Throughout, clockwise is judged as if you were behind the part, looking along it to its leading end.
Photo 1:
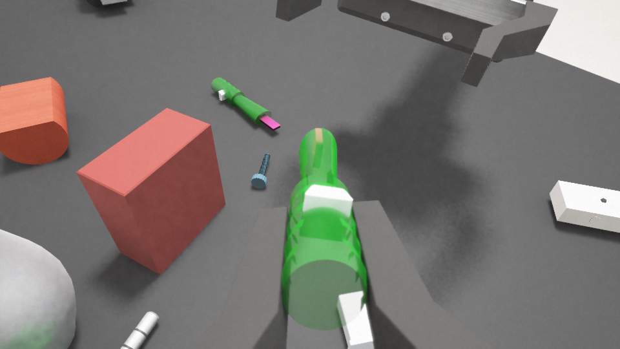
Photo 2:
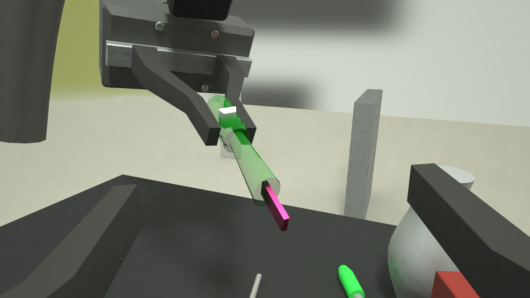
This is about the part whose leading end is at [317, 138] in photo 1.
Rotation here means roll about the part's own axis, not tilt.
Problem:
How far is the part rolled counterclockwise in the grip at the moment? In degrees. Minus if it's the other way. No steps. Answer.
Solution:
-12
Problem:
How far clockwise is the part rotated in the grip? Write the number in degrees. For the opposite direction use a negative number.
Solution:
12
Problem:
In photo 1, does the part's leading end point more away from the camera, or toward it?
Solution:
away
